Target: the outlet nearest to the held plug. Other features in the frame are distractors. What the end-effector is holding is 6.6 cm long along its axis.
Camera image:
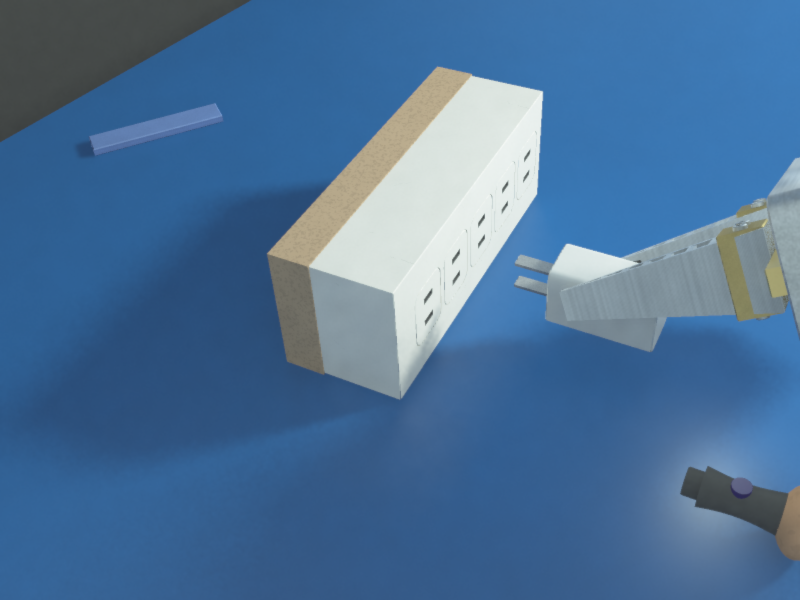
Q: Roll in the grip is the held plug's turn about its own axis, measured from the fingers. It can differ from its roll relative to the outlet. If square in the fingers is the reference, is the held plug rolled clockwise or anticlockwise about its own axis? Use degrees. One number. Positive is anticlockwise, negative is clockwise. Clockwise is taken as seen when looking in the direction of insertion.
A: 28
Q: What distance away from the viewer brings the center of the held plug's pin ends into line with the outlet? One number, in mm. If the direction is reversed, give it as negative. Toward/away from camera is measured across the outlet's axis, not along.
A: -0.9
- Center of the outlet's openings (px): (456, 267)
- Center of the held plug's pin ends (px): (516, 270)
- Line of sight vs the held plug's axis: 75°
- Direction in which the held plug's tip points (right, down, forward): [-0.89, -0.28, 0.36]
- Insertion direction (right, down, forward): [-0.89, -0.28, 0.36]
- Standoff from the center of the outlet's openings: 27.3 mm
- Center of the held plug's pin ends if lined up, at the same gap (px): (512, 284)
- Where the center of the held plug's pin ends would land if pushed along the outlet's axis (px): (460, 254)
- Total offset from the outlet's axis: 6.4 mm
